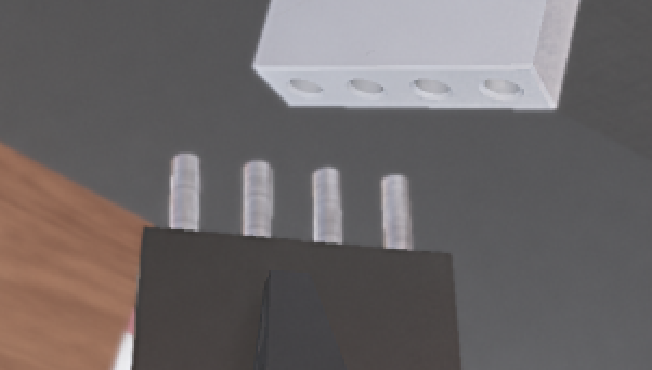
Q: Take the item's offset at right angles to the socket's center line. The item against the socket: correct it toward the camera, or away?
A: toward the camera

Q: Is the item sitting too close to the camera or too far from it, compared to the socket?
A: Too far

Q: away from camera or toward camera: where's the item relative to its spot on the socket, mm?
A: away from camera, 5 mm

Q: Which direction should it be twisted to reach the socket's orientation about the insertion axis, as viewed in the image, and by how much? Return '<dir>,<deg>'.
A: counterclockwise,36

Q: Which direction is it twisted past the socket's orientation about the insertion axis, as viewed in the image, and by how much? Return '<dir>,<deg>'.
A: clockwise,36

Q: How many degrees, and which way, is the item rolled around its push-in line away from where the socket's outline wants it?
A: 36° clockwise.

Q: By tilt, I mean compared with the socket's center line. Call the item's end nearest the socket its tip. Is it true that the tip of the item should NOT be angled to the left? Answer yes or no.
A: yes

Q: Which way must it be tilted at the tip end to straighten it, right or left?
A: right

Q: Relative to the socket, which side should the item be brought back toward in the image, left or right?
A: Right

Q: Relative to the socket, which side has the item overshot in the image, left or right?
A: Left

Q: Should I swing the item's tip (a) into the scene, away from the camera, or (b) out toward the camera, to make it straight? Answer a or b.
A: b

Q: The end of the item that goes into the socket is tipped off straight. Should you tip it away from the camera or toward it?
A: toward
